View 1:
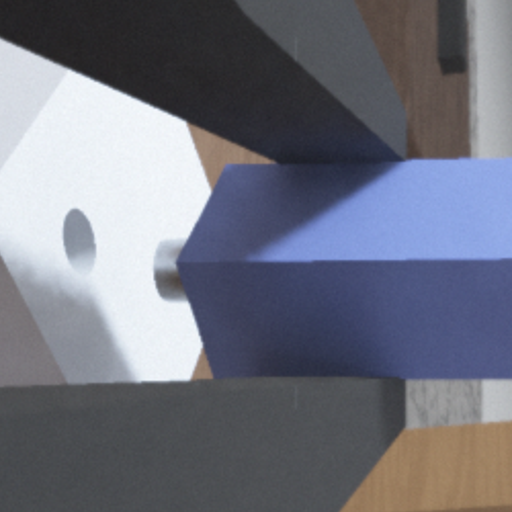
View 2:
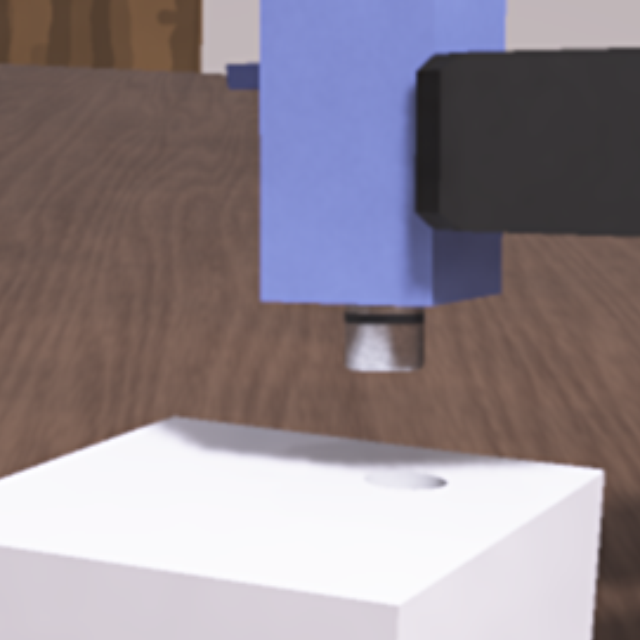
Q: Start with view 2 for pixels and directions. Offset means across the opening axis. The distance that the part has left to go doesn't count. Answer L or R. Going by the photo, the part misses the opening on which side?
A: L
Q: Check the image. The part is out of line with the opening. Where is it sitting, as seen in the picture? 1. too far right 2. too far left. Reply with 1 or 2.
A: 2
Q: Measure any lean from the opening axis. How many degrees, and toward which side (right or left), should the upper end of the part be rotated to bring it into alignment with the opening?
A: 2° to the right
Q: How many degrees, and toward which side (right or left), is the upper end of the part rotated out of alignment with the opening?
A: 2° to the left
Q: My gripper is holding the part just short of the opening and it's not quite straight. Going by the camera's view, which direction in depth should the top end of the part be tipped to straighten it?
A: Toward the camera
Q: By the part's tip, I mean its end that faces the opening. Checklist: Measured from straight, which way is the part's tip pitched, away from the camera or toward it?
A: The tip is pitched 4° toward the camera.
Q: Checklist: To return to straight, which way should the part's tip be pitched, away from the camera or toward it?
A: The tip should be pitched 4° away from the camera.
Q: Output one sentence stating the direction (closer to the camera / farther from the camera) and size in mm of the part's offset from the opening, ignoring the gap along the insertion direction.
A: The part is 3.3 mm farther from the camera.
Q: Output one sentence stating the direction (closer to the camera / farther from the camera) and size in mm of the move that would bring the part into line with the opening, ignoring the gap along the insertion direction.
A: Move it 3.3 mm closer to the camera.
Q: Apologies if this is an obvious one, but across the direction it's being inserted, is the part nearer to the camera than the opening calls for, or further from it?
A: further
